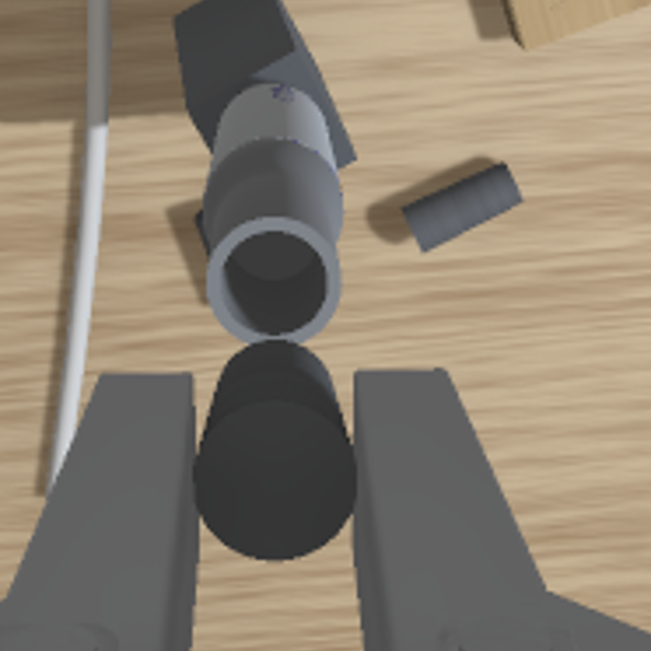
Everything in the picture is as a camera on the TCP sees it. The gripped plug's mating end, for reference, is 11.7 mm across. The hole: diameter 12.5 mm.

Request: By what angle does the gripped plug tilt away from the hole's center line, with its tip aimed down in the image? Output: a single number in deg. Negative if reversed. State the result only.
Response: 5
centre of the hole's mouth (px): [273, 283]
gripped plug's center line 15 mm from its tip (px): [274, 440]
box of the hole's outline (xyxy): [220, 231, 327, 335]
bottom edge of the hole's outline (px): [273, 335]
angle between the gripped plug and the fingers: 10 degrees
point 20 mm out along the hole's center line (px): [274, 331]
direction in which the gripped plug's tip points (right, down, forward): [0.00, -0.19, 0.98]
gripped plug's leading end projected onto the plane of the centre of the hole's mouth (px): [273, 289]
